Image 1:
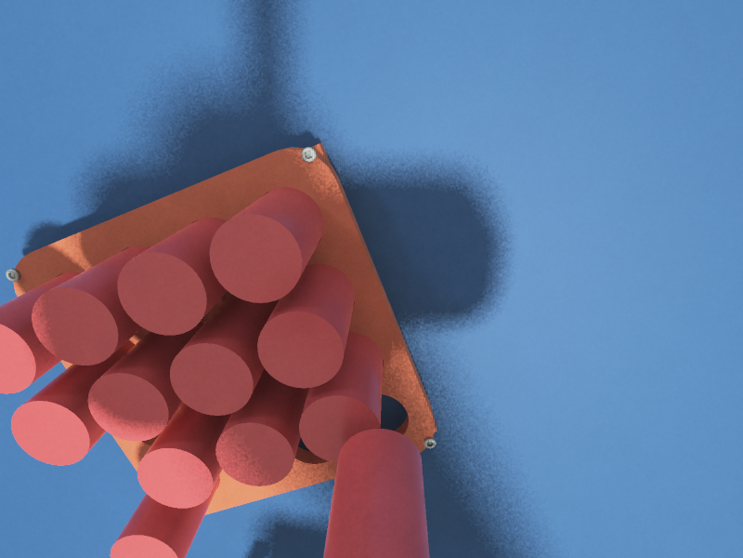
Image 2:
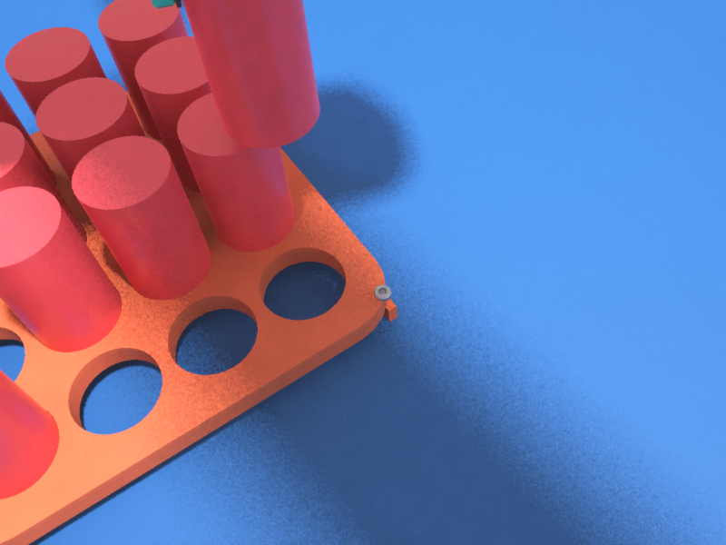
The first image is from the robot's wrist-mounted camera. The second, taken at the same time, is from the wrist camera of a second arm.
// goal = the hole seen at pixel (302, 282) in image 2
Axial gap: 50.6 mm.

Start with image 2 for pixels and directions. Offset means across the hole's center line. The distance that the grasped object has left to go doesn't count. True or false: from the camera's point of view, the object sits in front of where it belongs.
False
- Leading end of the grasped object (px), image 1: [379, 463]
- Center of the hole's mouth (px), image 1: [377, 420]
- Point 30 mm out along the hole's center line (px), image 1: [375, 470]
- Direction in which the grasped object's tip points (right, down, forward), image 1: [0.04, -0.35, 0.94]
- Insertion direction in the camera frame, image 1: [0.04, -0.35, 0.94]
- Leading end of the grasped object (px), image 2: [270, 112]
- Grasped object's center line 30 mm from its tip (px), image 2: [247, 16]
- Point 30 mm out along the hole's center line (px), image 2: [287, 222]
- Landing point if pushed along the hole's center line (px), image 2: [298, 227]
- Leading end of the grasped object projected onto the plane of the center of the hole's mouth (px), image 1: [382, 377]

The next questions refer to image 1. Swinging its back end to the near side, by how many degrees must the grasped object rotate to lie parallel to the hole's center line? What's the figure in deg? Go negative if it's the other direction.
0

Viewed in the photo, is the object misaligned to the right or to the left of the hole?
Right

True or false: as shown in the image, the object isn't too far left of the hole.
True
